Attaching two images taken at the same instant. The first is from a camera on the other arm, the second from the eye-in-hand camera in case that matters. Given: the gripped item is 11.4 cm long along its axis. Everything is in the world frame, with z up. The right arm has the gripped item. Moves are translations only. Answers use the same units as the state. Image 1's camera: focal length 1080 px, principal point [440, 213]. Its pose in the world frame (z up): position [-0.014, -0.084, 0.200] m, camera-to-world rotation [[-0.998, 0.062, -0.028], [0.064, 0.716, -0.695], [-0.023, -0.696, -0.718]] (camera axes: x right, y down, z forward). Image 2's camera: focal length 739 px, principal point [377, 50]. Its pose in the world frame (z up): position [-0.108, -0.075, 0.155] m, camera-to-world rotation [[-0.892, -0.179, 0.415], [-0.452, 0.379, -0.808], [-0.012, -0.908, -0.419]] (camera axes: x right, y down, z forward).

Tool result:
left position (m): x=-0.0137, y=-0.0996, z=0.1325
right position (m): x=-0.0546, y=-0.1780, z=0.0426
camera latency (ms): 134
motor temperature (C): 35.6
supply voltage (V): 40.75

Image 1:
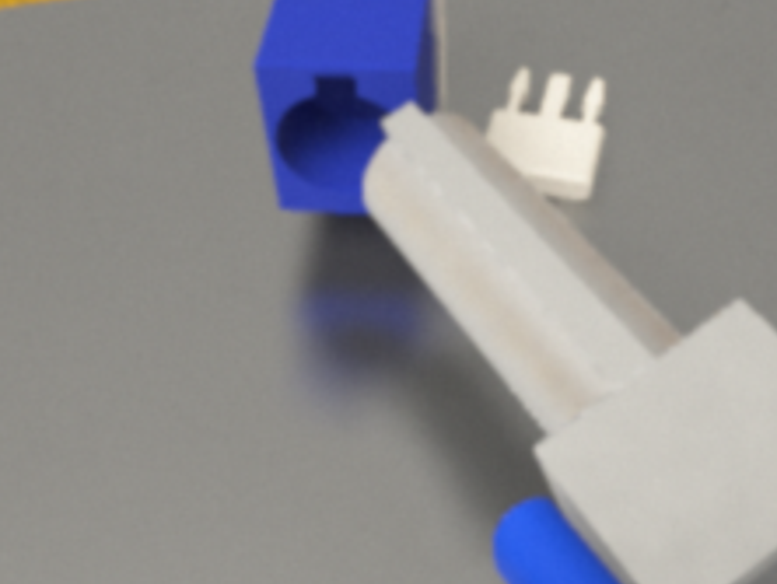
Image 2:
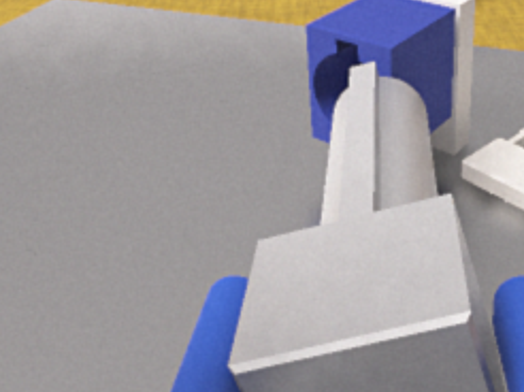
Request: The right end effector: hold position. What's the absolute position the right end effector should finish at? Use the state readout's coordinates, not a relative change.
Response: x=-0.0546, y=-0.1780, z=0.0426

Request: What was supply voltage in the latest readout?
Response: 40.75 V
